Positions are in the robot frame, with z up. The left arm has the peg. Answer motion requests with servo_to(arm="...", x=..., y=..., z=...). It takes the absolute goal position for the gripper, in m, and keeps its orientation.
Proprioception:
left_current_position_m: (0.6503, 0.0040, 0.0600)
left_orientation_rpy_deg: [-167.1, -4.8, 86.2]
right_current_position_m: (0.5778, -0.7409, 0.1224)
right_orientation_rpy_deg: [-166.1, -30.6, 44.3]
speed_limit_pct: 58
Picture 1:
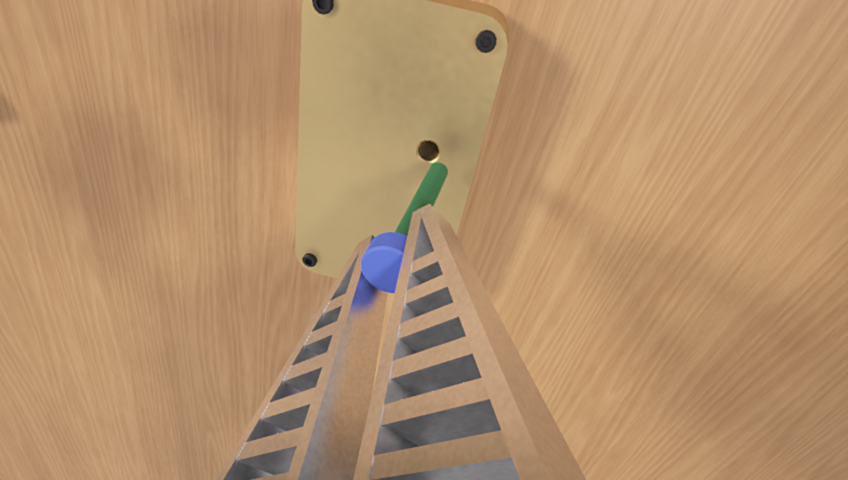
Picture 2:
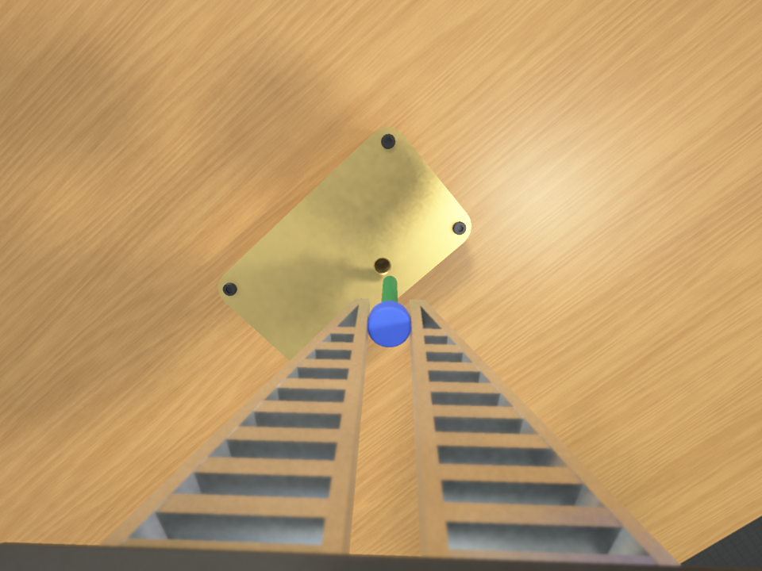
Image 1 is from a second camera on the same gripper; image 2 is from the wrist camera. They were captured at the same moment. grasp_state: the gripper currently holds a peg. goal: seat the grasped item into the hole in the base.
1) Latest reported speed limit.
58%
